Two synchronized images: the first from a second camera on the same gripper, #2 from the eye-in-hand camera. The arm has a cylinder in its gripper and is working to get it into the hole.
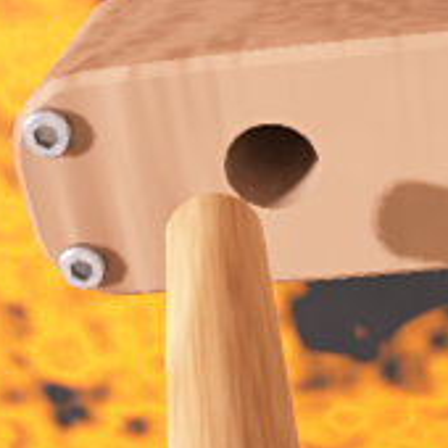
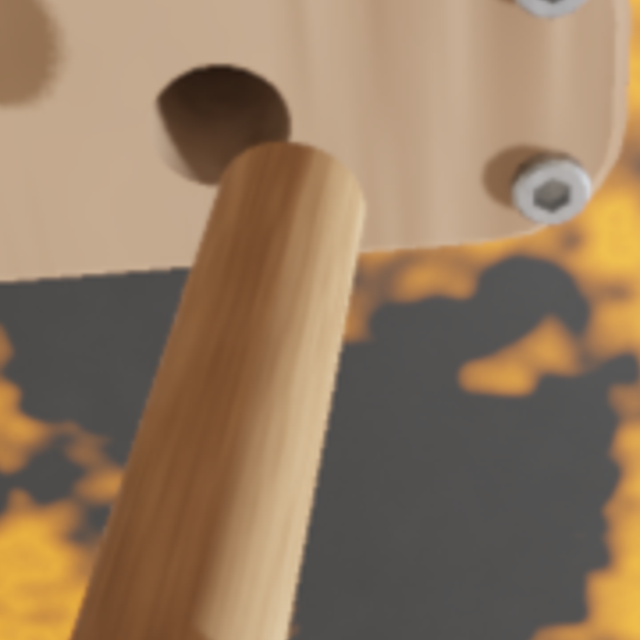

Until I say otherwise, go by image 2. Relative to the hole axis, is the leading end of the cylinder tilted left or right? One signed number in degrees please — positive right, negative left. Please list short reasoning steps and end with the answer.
Leading end at (290, 204)
30 mm back along its center line: (198, 560)
If it were straight, that would be at (302, 565)
The difference has a component of 103.7 px left
At about 21.67 px/mm, that's 103.7 / 21.67 = 4.8 mm
Its rear end leans asin(4.8 / 30) = 9° that way, so its leading end points right
Final answer: 9
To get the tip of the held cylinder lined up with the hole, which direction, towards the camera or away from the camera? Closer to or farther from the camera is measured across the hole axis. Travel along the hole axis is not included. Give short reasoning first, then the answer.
Image 2: leading end at (290, 204), hole at (220, 127)
Image 1: leading end at (214, 236), hole at (271, 167)
Let g be the gap along the axis, d the offset away from image 2's camera, and s the offset to the right in image 2
s ≈ 4.6 mm
In image 2 it looks 4.6 mm out along the axis: 0.51 g + 0.86 d - 0.04 s = 4.6
In image 1 it looks 7.3 mm out along the axis: 0.45 g - 0.88 d + 0.17 s = 7.3
Solving: g = 11.7 mm, d = -1.4 mm
Final answer: away
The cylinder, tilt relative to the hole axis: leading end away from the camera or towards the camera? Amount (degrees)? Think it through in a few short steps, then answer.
If it were straight, the cylinder would be seen about 34° from end-on
It's seen about 35° from end-on
Its rear end leans 35 - 34 = 1° away from the camera, so its leading end points towards the camera
Final answer: towards, 1 deg
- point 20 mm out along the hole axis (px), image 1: (255, 270)
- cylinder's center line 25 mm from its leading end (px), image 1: (229, 404)
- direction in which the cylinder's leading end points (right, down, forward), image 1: [-0.14, -0.51, 0.85]
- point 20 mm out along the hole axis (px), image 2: (213, 303)
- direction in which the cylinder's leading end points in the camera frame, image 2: [0.18, -0.55, 0.81]
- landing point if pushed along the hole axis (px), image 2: (287, 109)
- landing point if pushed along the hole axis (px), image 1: (228, 179)
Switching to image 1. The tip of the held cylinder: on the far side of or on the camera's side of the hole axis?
far side
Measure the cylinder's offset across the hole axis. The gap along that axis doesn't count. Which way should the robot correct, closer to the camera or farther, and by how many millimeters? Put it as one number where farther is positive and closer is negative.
-2.4 mm
